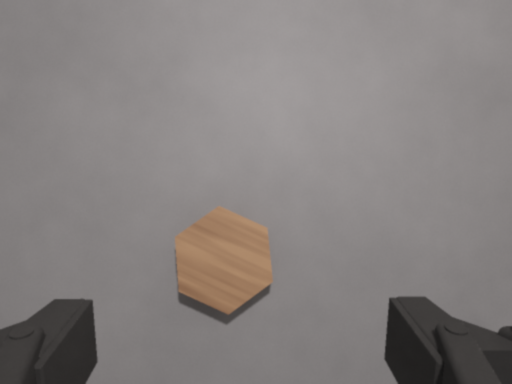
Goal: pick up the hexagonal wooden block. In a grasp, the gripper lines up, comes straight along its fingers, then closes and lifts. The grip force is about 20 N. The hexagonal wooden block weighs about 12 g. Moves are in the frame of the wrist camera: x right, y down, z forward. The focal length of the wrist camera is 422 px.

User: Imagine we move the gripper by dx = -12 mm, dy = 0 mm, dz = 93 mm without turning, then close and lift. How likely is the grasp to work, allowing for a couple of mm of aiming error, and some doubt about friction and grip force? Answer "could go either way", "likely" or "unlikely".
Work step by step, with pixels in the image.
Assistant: Open fingertips: (144, 267) and (302, 266)
Their height above the table: 8 mm
Way in: clear.
The fingers overlap it by 8 mm from their tips.
Width at the pads: 45 mm
Once gripped, the pads press on it head-on.
Weight: about 12 g
Center of mass: (224, 259)
The pads can hold that.
Answer: likely

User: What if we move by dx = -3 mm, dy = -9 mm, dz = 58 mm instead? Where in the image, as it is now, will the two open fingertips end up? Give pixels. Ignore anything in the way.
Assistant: (144, 260) and (334, 260)

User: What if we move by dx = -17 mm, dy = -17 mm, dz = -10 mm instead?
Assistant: (7, 271) and (328, 269)

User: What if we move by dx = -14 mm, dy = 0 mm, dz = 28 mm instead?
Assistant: (85, 302) and (317, 300)

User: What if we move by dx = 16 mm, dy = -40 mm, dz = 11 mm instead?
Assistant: (166, 177) and (428, 178)
